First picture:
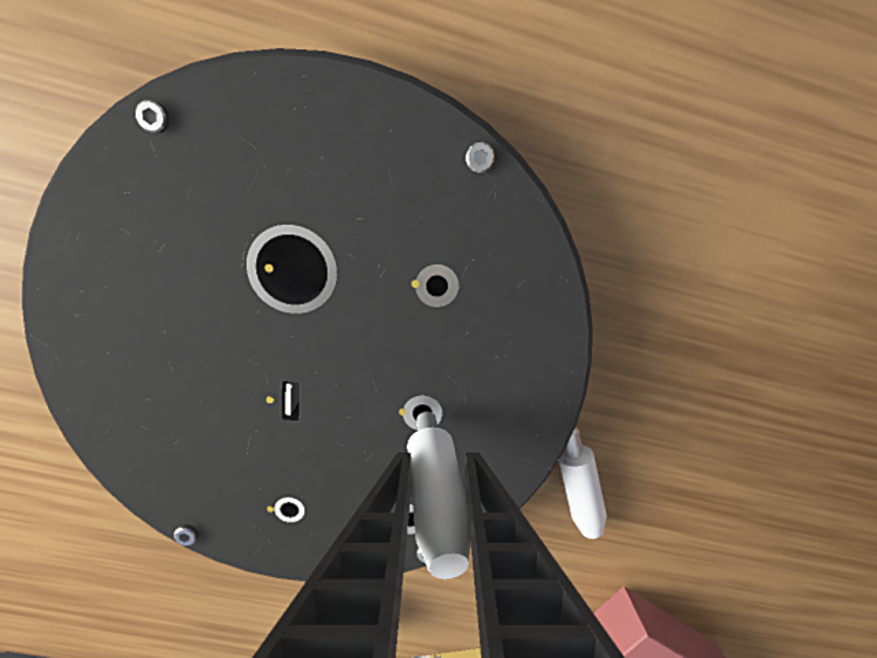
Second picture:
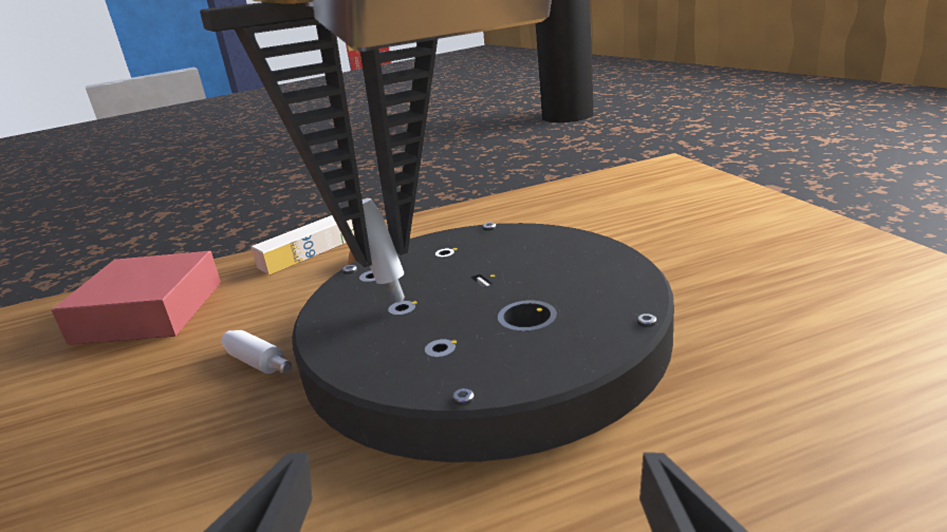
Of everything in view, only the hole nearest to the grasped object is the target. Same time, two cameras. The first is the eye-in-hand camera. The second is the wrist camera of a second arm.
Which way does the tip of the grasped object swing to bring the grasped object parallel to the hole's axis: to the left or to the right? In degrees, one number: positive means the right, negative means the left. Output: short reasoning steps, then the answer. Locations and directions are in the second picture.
Tip at (398,300)
30 mm back along its center line: (374,235)
If it were straight, that would be at (386,234)
The difference has a component of 12.4 px to the left
At about 2.54 px/mm, that's 12.4 / 2.54 = 4.9 mm
Its back end leans asin(4.9 / 30) = 9° that way, so its tip points to the right
So: -9
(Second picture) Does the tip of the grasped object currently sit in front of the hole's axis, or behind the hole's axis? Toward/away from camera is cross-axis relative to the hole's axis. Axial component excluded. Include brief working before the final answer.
The second picture: tip at (398,300), hole at (401,307)
The first picture: tip at (426,417), hole at (422,413)
Let g be the gap along the axis, d the offset away from the second picture's camera, and s the offset to the right in the second picture
s ≈ -0.7 mm
In the second picture it looks 3.0 mm out along the axis: 0.88 g + 0.48 d = 3.0
In the first picture it looks 1.2 mm out along the axis: 0.48 g + 0.82 d - 0.32 s = 1.2
Solving: g = 4.1 mm, d = -1.2 mm
So: In front
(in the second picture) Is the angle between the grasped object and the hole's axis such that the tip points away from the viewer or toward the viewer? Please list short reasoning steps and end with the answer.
If it were straight, the grasped object would be seen about 62° from end-on
It's seen about 69° from end-on
Its back end leans 69 - 62 = 7° away from the viewer, so its tip points toward the viewer
So: Toward
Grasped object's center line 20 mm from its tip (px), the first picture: (434,471)
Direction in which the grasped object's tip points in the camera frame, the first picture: [-0.12, -0.46, 0.88]
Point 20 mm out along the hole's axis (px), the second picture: (394,265)
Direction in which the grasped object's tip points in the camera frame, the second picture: [0.29, 0.89, 0.34]
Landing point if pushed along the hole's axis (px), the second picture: (400,309)
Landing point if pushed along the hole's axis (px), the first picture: (426,410)
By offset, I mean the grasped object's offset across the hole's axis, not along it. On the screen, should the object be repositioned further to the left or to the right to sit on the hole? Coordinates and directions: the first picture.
It should be repositioned further to the left.
